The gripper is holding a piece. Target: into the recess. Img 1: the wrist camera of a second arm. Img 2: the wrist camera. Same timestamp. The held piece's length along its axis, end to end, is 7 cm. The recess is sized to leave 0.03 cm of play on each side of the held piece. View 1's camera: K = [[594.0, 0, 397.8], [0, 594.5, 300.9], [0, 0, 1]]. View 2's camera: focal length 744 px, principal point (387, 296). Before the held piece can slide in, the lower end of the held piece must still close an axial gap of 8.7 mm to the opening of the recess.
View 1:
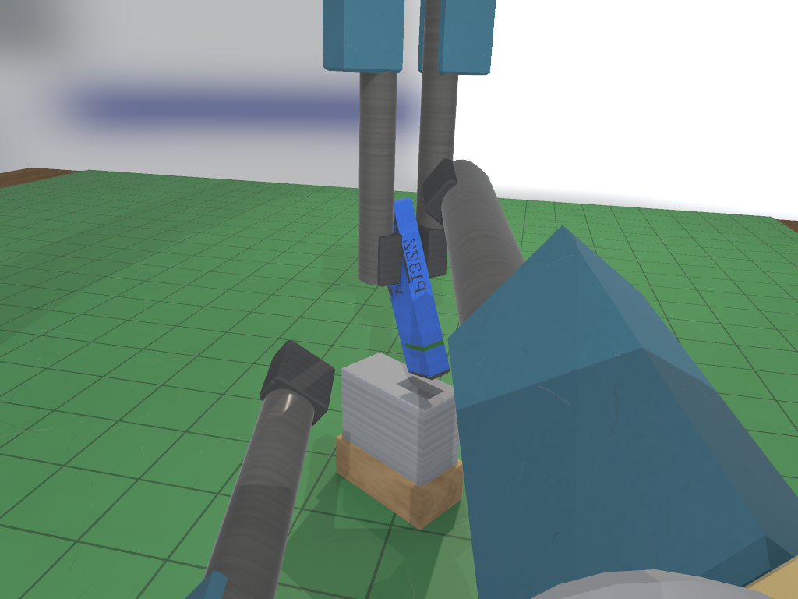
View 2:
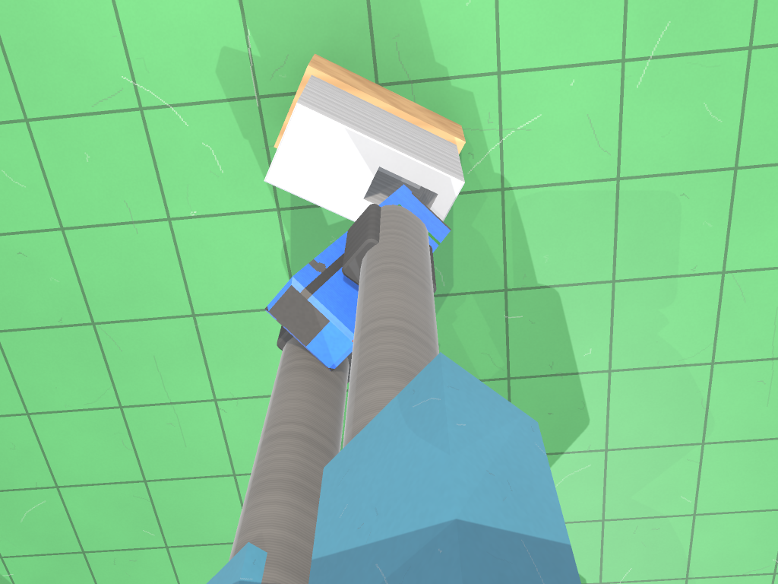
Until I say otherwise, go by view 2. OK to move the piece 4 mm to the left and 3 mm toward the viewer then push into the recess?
Not yet. Swing the piece's rear end 17 deg to the right and 5 deg away from the viewer, pivoting on its leading end. Twist it 14 deg anticlockwise, as seen from its rear end. Then make that move, and slide it straight in.
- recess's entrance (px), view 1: (419, 387)
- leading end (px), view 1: (429, 373)
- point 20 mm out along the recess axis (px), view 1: (421, 343)
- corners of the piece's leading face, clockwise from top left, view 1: (411, 374), (426, 367), (447, 373), (431, 380)
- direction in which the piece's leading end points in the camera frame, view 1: [0.23, 0.95, 0.19]
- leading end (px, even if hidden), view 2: (417, 218)
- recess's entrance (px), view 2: (400, 196)
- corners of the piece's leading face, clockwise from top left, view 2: (405, 188), (447, 228), (428, 247), (387, 208)
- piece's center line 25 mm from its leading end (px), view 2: (387, 248)
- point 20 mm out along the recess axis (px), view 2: (400, 224)
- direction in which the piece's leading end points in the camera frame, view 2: [0.31, -0.37, 0.88]
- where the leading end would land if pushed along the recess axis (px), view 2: (416, 206)
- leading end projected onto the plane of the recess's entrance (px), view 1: (428, 392)
